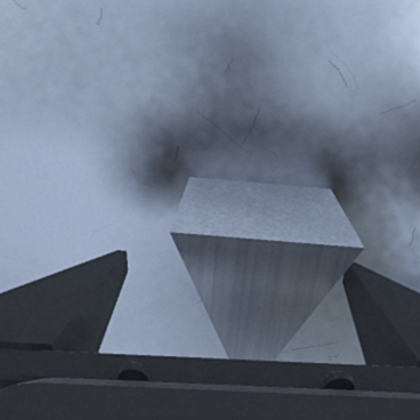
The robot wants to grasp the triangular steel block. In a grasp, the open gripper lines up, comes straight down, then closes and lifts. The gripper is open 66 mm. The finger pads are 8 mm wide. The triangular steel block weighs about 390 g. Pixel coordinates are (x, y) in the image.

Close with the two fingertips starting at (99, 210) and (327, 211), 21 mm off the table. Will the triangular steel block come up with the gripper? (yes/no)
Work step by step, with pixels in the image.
Way in: a finger hits the triangular steel block at (346, 250).
Answer: no
